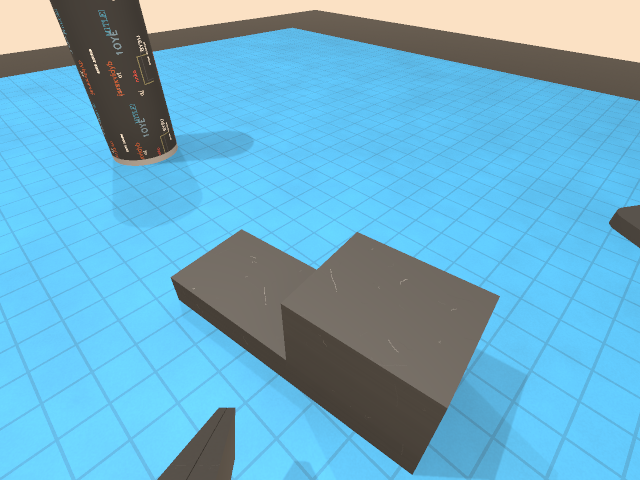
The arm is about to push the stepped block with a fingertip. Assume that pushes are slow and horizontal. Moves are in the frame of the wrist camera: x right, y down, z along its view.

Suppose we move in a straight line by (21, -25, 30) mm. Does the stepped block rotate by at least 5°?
Yes

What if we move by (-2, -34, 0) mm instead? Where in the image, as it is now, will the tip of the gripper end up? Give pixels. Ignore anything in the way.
(222, 314)

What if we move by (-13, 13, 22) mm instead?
(209, 433)

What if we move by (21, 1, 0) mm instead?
(298, 435)
